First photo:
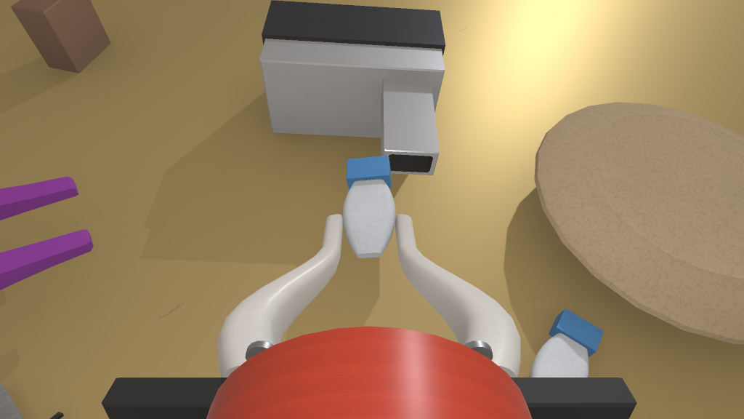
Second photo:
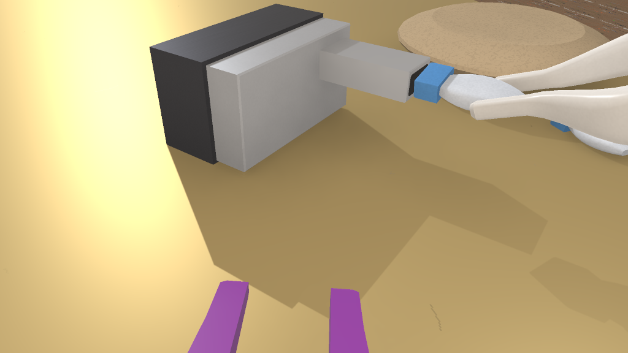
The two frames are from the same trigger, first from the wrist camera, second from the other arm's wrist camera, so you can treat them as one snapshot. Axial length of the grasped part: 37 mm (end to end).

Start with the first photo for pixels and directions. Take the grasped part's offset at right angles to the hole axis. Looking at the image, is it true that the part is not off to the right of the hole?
Yes
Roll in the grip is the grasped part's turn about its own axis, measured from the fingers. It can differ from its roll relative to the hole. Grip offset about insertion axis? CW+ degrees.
-7°
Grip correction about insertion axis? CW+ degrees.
+7°
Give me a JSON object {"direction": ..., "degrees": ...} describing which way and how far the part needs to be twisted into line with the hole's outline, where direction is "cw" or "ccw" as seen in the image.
{"direction": "cw", "degrees": 11}
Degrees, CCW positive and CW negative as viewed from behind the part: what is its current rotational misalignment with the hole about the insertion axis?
11°
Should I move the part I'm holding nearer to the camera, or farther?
I should move it farther.
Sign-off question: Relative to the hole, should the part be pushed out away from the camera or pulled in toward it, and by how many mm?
Out away from the camera, 9 mm
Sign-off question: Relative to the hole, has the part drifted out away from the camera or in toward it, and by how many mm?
In toward the camera, 9 mm
